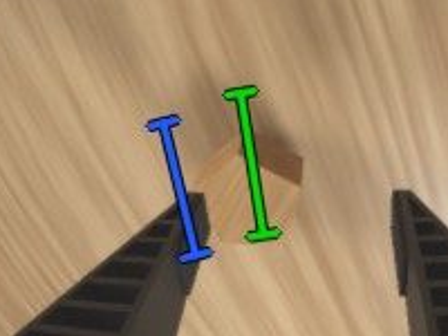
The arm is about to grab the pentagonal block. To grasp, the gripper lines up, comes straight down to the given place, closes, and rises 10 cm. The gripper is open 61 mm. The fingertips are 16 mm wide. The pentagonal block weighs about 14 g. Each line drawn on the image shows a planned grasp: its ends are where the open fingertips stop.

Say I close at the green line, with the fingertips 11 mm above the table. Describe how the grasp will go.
It's held firmly, and lifts cleanly.
